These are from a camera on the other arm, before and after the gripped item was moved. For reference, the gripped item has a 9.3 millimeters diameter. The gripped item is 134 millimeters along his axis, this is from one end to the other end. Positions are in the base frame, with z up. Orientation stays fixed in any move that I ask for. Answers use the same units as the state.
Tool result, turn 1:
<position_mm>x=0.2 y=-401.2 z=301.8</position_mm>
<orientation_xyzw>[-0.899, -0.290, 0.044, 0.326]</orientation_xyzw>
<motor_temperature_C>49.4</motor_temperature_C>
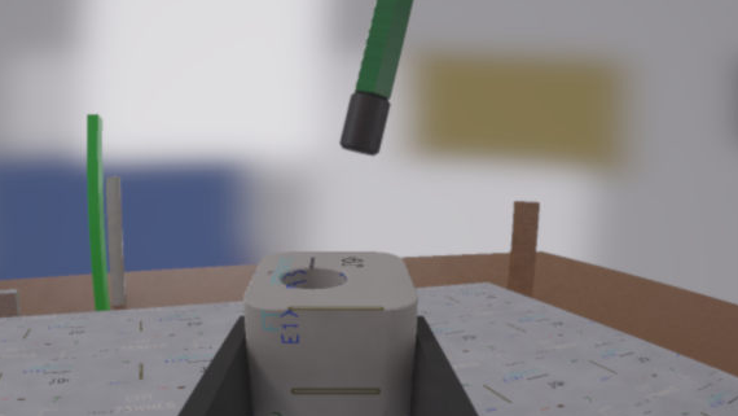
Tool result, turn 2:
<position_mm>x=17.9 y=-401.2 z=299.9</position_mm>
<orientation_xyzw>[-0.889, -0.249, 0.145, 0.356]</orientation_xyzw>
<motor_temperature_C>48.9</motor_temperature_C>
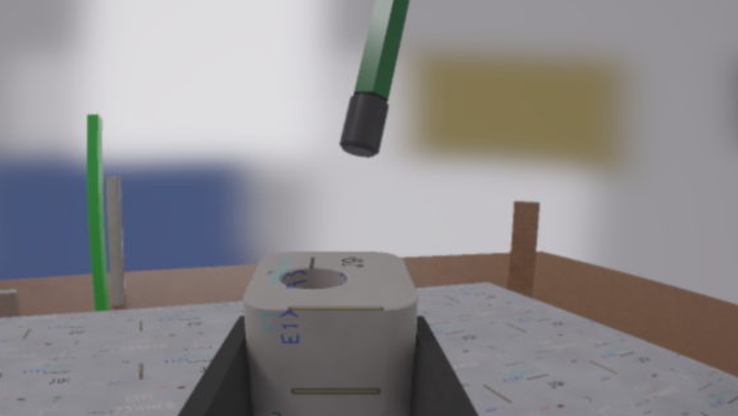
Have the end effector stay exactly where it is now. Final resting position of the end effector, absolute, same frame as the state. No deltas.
x=17.9 y=-401.2 z=299.9
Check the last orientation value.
[-0.889, -0.249, 0.145, 0.356]
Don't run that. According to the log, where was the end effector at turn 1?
x=0.2 y=-401.2 z=301.8
